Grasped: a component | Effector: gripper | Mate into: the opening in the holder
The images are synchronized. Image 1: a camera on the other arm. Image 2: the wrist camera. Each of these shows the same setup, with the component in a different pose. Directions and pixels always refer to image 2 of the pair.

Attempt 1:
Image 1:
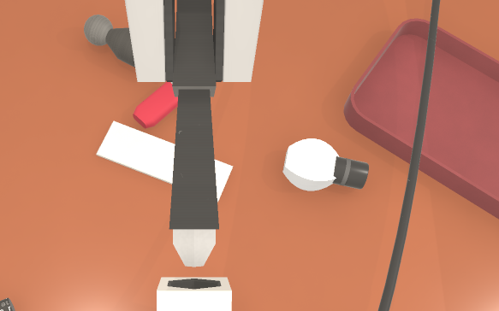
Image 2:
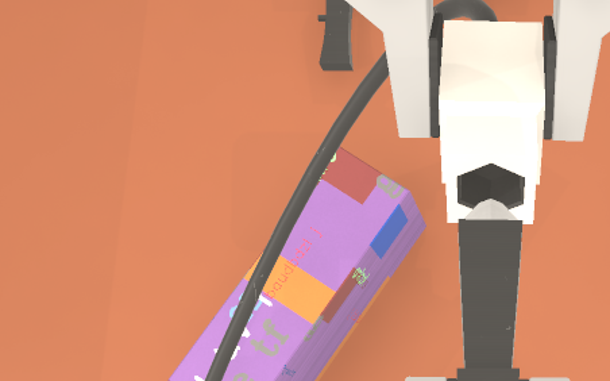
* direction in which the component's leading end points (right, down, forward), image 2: [-0.02, -0.77, 0.64]

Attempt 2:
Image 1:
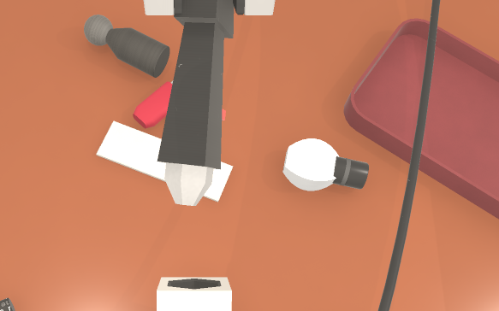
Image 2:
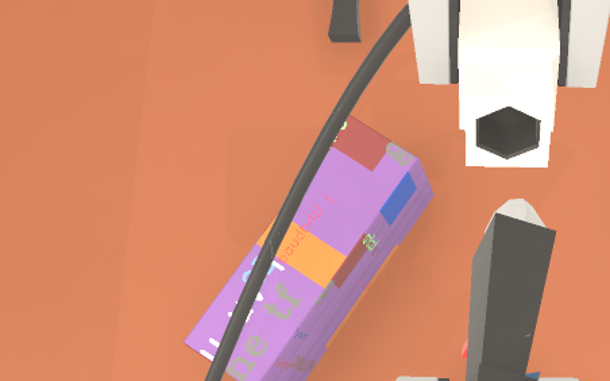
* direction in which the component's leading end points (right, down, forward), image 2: [0.09, -0.77, 0.63]
